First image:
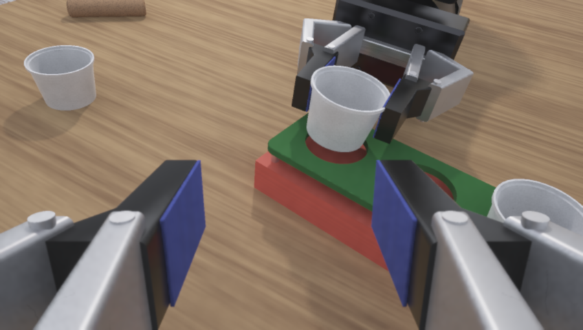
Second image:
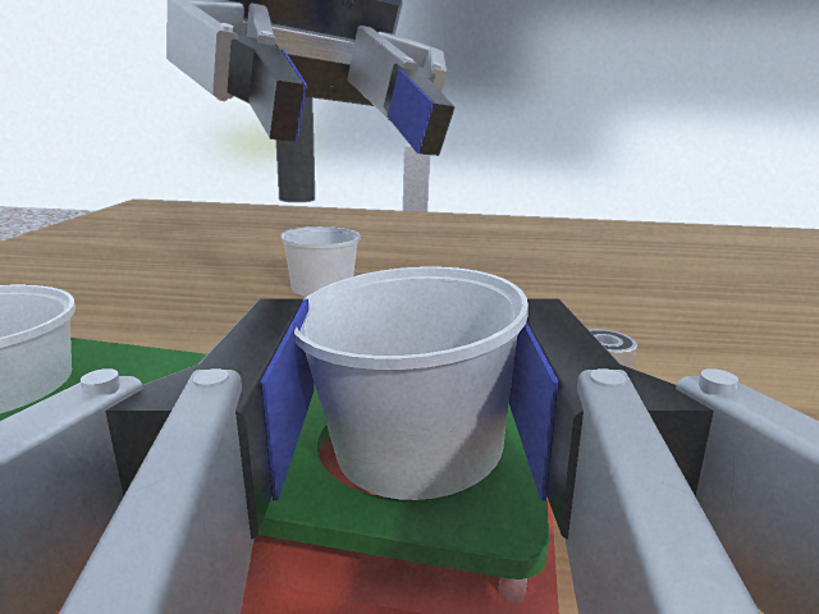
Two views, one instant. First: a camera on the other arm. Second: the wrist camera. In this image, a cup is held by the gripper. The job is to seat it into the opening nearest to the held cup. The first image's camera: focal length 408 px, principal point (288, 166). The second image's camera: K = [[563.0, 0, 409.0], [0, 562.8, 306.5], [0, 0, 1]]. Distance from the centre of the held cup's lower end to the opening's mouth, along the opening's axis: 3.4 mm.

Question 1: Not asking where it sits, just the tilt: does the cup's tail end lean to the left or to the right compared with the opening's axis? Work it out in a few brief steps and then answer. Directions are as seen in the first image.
Leading end at (335, 132)
30 mm back along its center line: (350, 91)
If it were straight, that would be at (344, 89)
The difference has a component of 6.1 px to the right
At about 1.79 px/mm, that's 6.1 / 1.79 = 3.4 mm
Its tail end leans asin(3.4 / 30) = 7° that way, so its leading end points to the left
Final answer: right

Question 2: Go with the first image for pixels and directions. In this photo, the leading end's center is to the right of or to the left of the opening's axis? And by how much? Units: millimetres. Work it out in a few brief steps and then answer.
Leading end at (335, 132), opening at (336, 143)
Gap along the axis ≈ 3.4 mm
Pushed straight in, it lands at (334, 136)
Its miss has a component of 3.7 px to the left
Scale that way ≈ 1.64 px/mm
Offset = 3.7 / 1.64 = 2.3 mm
Final answer: 2.3 mm left

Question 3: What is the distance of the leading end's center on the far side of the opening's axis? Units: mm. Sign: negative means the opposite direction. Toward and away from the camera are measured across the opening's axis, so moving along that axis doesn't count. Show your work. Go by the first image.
The first image: leading end at (335, 132), opening at (336, 143)
The second image: leading end at (419, 442), opening at (402, 441)
Let g be the gap along the axis, d the offset away from the first image's camera, and s the offset to the right in the first image
s ≈ -2.3 mm
In the first image it looks 6.2 mm out along the axis: 0.8 g + 0.6 d = 6.2
In the second image it looks 0.1 mm out along the axis: 0.83 g - 0.54 d - 0.14 s = 0.1
Solving: g = 3.5 mm, d = 5.7 mm
Final answer: 5.7

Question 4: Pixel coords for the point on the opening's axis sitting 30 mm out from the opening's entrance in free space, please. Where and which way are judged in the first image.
(345, 100)

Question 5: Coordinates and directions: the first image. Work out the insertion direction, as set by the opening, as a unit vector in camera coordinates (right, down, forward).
[-0.09, 0.75, 0.66]

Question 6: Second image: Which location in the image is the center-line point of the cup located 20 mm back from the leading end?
(412, 360)

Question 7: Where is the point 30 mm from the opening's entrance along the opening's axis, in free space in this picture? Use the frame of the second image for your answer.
(407, 319)

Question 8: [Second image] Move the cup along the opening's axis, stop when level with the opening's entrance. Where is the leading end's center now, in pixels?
(418, 455)

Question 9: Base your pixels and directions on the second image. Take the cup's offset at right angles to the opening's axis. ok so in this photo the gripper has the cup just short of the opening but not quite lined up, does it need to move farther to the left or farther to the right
farther to the left

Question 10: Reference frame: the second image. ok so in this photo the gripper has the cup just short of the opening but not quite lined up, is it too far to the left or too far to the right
too far to the right

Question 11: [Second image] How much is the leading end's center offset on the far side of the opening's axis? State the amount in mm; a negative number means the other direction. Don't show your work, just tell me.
-4.9

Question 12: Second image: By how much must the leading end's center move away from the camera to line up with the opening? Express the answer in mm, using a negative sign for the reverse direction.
4.9

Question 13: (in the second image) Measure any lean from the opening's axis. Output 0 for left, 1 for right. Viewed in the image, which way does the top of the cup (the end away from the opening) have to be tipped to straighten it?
1
